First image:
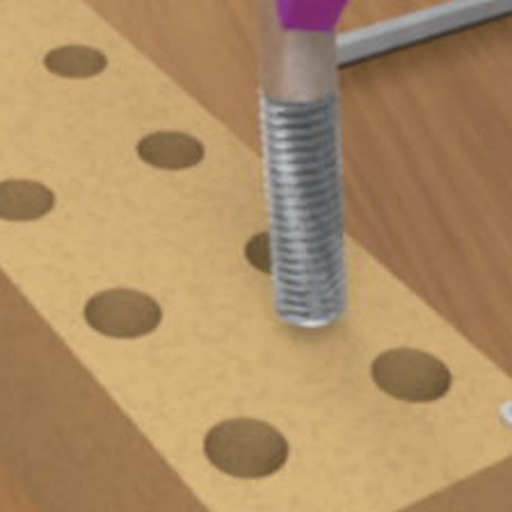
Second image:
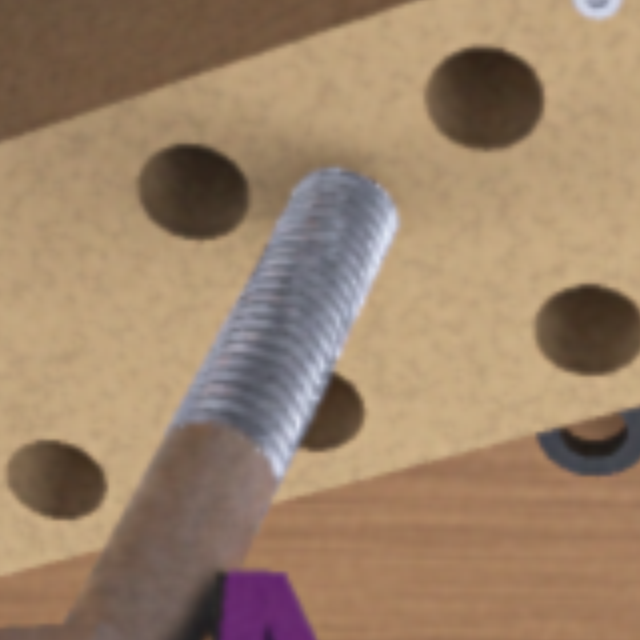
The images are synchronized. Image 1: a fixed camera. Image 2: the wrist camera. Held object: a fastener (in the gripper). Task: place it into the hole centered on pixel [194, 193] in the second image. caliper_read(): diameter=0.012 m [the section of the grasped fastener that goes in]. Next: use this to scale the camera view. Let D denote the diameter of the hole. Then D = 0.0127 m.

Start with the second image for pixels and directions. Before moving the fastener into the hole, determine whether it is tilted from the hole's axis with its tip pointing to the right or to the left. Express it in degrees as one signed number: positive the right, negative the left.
8.9
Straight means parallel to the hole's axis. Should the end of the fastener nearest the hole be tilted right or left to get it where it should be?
left
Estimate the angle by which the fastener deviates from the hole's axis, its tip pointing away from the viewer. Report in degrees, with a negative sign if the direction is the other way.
-9.4
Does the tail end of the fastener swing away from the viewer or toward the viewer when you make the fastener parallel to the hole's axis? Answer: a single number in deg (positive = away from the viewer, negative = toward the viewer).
-9.4
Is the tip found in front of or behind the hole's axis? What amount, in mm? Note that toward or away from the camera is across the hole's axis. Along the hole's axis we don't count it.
5.2 mm in front
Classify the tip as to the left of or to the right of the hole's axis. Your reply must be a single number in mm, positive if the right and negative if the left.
16.6
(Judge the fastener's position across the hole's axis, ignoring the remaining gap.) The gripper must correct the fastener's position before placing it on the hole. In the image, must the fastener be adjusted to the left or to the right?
To the left
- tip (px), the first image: x=310, y=309
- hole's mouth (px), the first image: x=281, y=253
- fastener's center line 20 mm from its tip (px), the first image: x=304, y=199
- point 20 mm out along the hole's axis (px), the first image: x=294, y=157
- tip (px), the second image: x=347, y=207
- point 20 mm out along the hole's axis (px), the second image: x=157, y=297
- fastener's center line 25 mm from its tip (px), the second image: x=270, y=363
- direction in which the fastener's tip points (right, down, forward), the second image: [0.30, -0.56, 0.77]
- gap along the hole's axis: 2.3 mm
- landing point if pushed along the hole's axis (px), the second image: x=349, y=196
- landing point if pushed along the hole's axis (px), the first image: x=308, y=319
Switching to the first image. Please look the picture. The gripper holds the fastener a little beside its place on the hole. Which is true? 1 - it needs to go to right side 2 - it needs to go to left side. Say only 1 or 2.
2
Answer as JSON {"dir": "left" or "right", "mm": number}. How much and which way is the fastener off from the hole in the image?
{"dir": "right", "mm": 6.1}
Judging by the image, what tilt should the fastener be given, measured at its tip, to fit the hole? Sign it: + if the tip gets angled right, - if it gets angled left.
-9.8°
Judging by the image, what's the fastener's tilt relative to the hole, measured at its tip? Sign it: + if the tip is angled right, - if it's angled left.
9.8°
